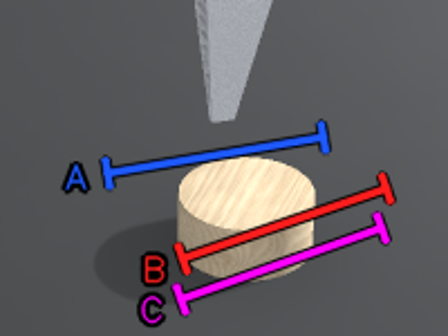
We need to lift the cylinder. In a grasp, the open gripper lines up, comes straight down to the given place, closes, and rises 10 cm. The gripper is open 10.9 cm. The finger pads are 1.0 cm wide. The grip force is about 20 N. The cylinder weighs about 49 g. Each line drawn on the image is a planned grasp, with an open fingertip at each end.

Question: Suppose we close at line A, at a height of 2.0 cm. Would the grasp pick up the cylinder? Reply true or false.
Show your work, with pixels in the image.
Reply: Open fingertips: (107, 173) and (323, 137)
Way in: clear.
Between the pads: nothing. They close 1.0 cm to the side of it.
Answer: false
